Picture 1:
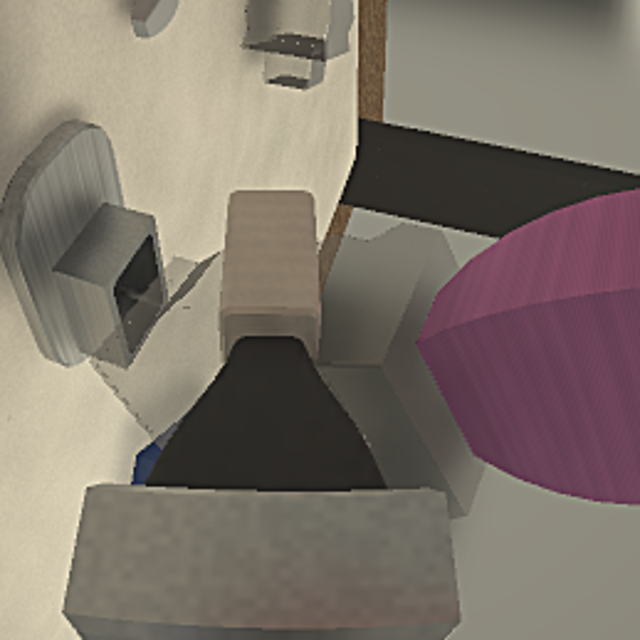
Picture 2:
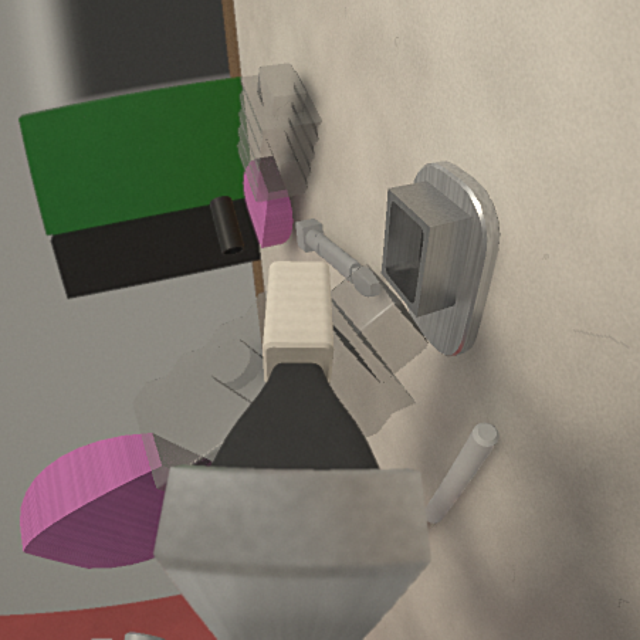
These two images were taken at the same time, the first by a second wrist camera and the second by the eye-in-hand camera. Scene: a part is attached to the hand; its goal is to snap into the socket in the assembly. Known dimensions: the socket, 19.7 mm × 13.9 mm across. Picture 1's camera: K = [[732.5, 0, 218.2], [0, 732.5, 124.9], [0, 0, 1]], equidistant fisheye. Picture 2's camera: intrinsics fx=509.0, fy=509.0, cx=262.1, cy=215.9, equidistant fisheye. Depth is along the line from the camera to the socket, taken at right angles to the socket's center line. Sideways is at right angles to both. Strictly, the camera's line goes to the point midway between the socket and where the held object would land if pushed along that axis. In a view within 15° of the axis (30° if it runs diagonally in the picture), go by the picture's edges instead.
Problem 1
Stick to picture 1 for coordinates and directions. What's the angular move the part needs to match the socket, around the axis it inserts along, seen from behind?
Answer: 3.6 degrees counterclockwise

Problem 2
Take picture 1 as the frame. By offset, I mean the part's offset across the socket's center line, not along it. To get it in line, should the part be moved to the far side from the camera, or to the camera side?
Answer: To the far side from the camera, 7.9 mm.

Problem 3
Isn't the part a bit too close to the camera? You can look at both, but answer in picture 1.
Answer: Yes

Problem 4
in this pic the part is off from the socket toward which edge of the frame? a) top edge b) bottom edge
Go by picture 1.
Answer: b

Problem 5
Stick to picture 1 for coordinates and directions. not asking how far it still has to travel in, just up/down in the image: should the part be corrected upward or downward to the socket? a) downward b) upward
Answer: b

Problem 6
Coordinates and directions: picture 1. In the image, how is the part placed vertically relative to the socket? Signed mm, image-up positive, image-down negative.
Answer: -12.6 mm

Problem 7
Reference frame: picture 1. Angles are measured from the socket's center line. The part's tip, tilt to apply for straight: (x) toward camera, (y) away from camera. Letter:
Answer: x

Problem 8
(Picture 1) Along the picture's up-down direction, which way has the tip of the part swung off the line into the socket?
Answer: Downward

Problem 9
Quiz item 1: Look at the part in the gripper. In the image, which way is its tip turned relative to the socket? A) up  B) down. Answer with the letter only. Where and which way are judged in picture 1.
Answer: B
